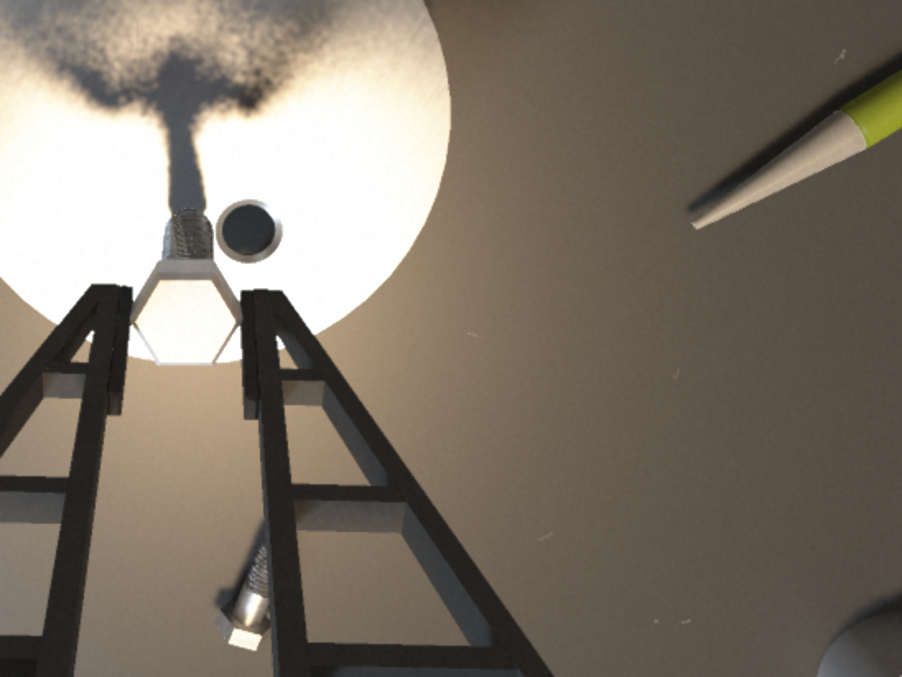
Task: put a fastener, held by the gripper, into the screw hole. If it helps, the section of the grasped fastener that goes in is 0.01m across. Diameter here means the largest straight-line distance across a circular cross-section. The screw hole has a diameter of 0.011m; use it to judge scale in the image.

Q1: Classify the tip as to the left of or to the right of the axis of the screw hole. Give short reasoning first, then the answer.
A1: Tip at x=188, y=231, screw hole at x=249, y=231
Gap along the axis ≈ 7.4 mm
Pushed straight in, it lands at x=188, y=220
Its miss has a component of 59.0 px to the left
Scale that way ≈ 4.9 px/mm
Offset = 59.0 / 4.9 = 12.0 mm
Final answer: left
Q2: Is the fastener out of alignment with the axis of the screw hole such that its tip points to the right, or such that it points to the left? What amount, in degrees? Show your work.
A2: Tip at x=188, y=231
50 mm back along its center line: x=186, y=315
If it were straight, that would be at x=192, y=329
The difference has a component of 4.5 px to the left
At about 6.28 px/mm, that's 4.5 / 6.28 = 0.7 mm
Its back end leans asin(0.7 / 50) = 1° that way, so its tip points to the right
Final answer: 1° right
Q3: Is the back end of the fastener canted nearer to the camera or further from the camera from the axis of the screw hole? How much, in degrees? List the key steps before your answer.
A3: If it were straight, the fastener would be seen about 18° from end-on
It's seen about 15° from end-on
Its back end leans 18 - 15 = 3° nearer to the camera, so its tip points further from the camera
Final answer: 3° nearer
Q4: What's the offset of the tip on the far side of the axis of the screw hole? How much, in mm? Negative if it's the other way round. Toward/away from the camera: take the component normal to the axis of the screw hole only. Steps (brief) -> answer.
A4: Tip at x=188, y=231, screw hole at x=249, y=231
Gap along the axis ≈ 7.4 mm
Pushed straight in, it lands at x=188, y=220
Its miss has a component of 18.1 px nearer to the camera
Scale that way ≈ 4.66 px/mm
Offset = 18.1 / 4.66 = 3.9 mm
Final answer: -3.9
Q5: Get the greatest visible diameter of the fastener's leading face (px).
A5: 48
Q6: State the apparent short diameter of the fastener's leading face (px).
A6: 46
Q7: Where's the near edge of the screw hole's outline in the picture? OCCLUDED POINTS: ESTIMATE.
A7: x=246, y=206
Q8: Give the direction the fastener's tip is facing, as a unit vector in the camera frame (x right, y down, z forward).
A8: [-0.02, -0.29, 0.96]
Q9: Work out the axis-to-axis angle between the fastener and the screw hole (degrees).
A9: 3
